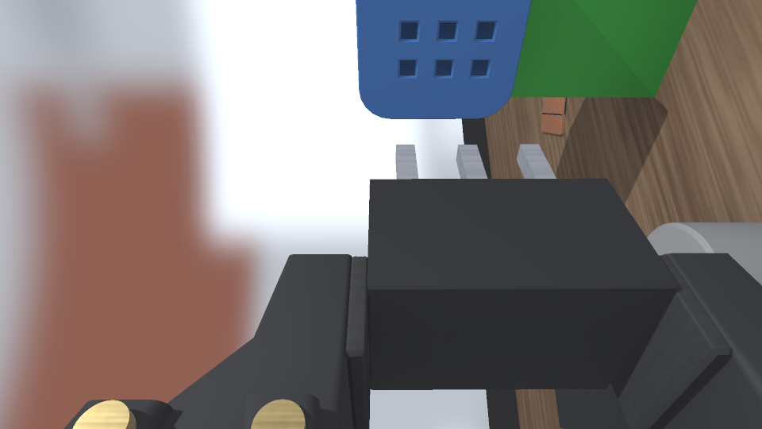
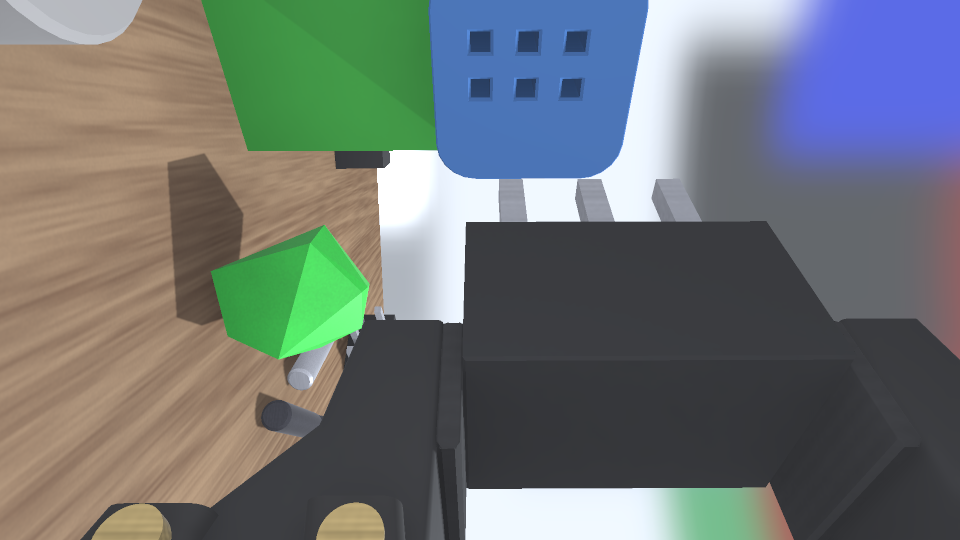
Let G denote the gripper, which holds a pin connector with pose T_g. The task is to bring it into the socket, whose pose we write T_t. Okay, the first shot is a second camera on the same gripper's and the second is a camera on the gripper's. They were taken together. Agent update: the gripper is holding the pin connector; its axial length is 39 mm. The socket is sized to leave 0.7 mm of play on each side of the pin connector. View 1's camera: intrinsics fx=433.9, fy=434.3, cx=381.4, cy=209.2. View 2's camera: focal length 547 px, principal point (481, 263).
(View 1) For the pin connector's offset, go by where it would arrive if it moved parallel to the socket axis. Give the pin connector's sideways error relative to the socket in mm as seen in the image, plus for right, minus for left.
-4 mm

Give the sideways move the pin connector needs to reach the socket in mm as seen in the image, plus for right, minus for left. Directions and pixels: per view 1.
+4 mm

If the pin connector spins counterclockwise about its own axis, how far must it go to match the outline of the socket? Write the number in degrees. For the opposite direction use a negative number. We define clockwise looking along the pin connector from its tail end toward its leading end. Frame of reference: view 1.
0
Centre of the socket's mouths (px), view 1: (445, 50)
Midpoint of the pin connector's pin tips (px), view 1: (462, 177)
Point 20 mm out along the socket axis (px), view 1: (453, 76)
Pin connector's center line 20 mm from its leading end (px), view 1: (479, 247)
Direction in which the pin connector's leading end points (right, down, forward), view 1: [-0.01, -0.65, 0.76]
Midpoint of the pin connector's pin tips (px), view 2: (583, 220)
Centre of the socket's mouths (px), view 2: (527, 66)
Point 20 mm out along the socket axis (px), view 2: (533, 99)
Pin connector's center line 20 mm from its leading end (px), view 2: (604, 308)
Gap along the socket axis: 67 mm
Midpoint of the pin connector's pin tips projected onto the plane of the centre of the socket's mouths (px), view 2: (544, 64)
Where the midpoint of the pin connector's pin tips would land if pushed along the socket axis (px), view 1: (432, 52)
